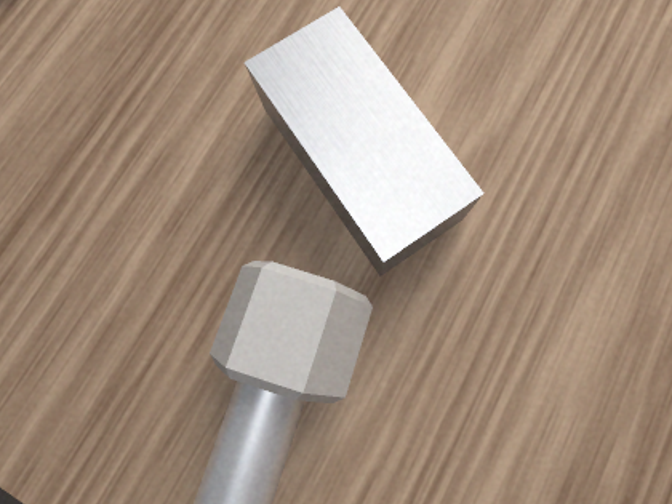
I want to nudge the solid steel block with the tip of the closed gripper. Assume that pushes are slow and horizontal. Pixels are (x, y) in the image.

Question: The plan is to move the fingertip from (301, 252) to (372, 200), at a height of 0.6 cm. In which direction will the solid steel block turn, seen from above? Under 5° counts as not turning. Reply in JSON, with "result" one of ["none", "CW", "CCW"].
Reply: {"result": "CCW"}
